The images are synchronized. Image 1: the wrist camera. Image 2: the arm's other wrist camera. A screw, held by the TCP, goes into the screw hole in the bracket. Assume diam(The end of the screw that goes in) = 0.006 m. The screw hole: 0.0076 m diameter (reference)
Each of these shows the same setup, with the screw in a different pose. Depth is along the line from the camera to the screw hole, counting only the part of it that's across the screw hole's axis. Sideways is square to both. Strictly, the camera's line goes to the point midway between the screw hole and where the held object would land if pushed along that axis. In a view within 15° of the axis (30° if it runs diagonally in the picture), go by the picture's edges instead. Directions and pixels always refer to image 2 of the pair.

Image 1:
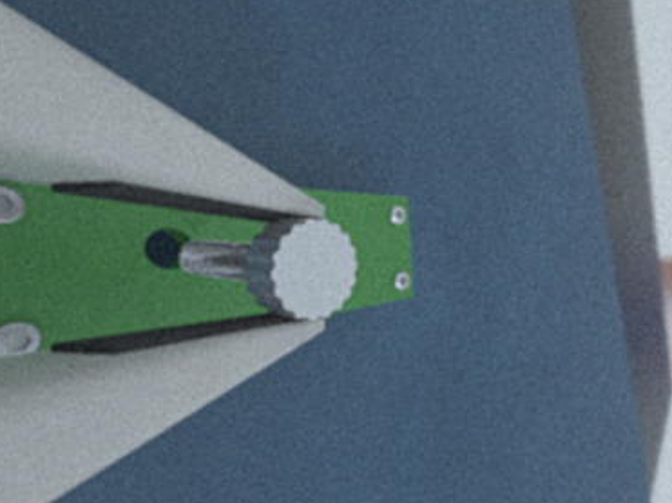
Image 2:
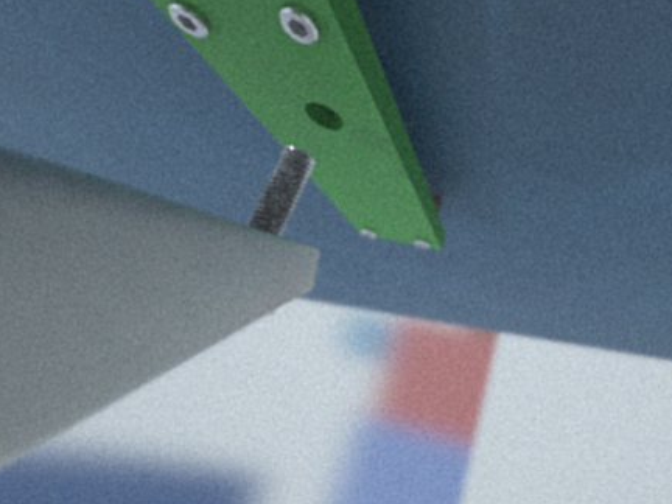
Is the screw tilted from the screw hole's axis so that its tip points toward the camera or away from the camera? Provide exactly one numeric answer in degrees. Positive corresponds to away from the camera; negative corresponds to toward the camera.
-6
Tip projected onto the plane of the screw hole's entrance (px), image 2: (317, 117)
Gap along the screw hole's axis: 8.6 mm

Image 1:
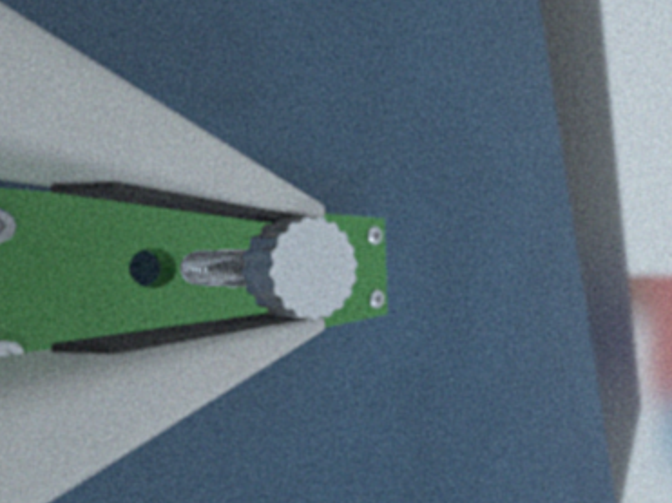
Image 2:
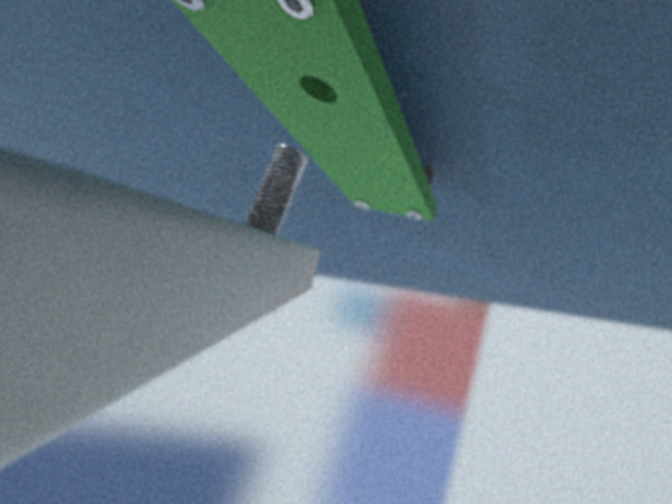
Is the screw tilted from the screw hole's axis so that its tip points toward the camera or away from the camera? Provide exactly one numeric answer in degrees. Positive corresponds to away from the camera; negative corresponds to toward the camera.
0
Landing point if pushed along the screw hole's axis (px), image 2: (318, 90)
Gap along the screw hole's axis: 14.3 mm

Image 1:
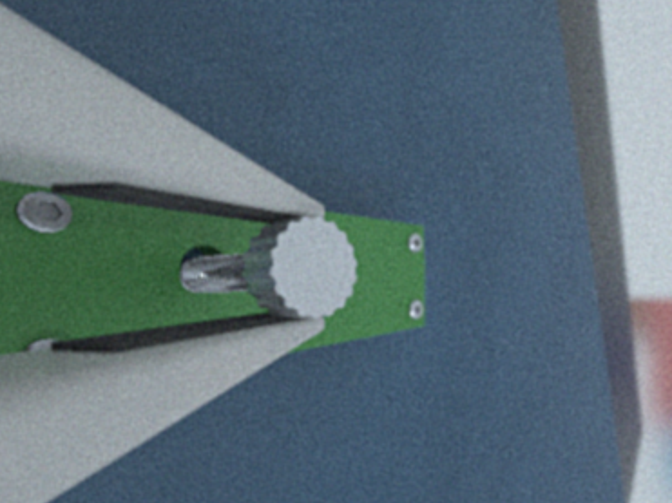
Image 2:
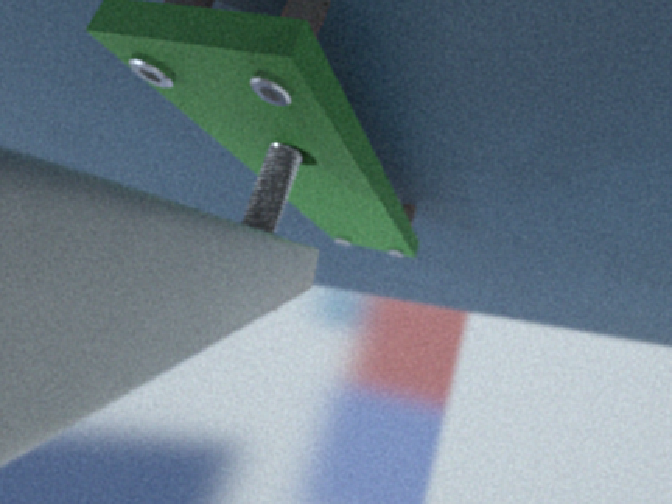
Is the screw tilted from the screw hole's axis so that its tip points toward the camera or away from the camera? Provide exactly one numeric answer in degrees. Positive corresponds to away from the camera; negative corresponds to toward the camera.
1
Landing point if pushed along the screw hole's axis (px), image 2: (286, 150)
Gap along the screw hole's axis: 0.2 mm
